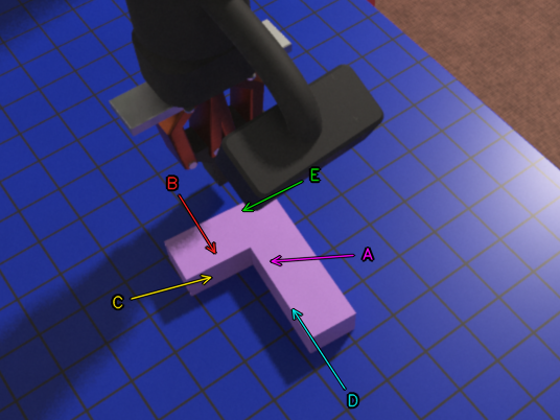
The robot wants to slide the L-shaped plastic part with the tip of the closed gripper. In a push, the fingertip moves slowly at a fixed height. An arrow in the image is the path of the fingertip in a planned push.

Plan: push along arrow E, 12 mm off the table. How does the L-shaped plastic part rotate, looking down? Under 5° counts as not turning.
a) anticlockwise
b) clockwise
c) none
a
